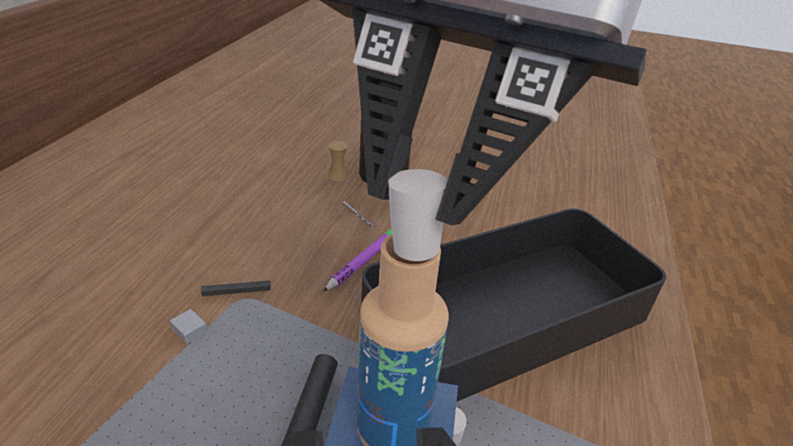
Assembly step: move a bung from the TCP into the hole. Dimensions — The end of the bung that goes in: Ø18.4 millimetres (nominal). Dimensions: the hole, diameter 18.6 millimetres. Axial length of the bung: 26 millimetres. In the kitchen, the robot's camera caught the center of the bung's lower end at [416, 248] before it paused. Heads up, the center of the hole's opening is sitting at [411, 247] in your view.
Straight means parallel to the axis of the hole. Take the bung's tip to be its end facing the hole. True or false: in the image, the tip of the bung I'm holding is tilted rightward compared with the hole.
True

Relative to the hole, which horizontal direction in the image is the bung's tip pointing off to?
Right

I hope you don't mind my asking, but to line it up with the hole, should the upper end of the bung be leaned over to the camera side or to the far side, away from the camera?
Camera side

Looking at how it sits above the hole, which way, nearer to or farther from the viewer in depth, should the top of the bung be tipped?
Toward the viewer

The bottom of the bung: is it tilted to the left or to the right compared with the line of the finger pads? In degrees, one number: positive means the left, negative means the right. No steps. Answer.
-6

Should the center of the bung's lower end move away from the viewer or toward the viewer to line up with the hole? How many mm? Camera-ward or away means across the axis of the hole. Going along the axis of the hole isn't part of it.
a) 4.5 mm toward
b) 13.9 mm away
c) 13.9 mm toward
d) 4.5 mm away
d

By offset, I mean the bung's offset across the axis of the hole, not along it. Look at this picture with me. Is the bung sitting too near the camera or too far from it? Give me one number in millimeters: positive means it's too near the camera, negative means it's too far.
+4.5 mm

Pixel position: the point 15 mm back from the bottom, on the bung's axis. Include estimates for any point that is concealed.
[417, 211]

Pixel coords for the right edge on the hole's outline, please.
[436, 250]

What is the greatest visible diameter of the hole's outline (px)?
51

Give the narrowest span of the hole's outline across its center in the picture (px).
32

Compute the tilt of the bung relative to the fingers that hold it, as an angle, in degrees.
26

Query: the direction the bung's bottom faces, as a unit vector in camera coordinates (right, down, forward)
[0.00, 0.86, 0.51]

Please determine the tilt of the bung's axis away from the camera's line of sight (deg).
57

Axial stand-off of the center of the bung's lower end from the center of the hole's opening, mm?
3.7 mm

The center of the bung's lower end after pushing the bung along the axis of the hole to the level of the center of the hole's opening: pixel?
[415, 256]

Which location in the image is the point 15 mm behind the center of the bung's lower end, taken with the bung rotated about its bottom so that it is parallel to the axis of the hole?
[420, 213]

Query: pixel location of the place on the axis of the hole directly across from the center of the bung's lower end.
[411, 239]
